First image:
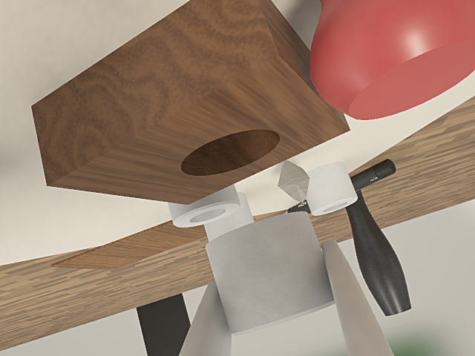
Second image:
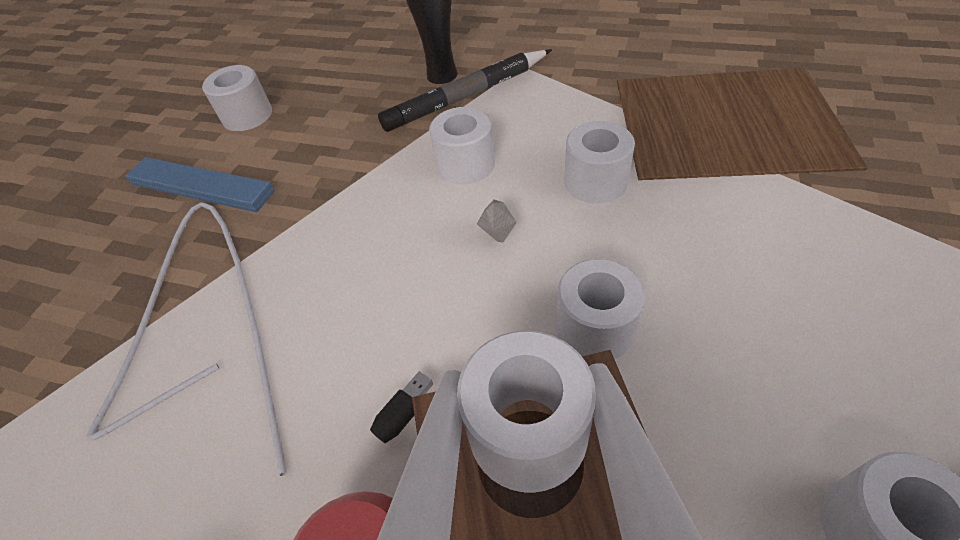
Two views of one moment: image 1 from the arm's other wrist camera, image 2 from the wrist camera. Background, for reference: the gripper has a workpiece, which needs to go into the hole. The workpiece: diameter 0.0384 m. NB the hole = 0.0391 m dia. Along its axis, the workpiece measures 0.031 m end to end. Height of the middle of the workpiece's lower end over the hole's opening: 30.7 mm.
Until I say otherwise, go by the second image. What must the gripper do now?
It's lined up and straight, so slide it straight in.
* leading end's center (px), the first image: (257, 231)
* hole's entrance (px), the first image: (230, 154)
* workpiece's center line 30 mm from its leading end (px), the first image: (284, 314)
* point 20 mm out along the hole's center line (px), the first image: (247, 203)
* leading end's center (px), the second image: (527, 430)
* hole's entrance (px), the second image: (530, 461)
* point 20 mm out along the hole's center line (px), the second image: (529, 442)
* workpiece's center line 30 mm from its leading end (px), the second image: (525, 390)
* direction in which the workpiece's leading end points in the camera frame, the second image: [0.09, 0.61, 0.79]
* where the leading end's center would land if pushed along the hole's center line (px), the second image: (529, 460)
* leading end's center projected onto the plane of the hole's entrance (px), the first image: (231, 154)

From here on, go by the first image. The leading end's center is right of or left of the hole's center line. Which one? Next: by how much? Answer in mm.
0 mm
